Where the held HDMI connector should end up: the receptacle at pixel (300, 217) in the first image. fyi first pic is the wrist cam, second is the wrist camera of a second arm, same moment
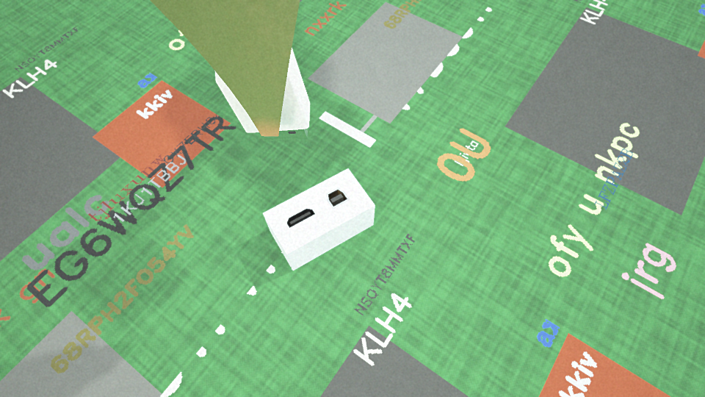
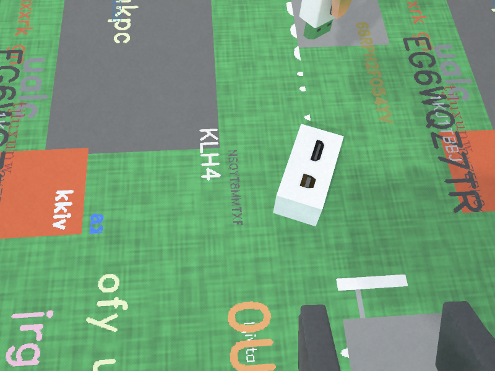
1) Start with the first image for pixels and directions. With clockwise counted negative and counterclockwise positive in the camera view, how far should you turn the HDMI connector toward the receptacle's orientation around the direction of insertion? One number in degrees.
+32°
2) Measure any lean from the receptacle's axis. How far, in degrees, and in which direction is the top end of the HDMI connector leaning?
7° to the left
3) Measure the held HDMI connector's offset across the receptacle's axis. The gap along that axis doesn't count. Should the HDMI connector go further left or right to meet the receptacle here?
left
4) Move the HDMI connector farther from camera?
Yes
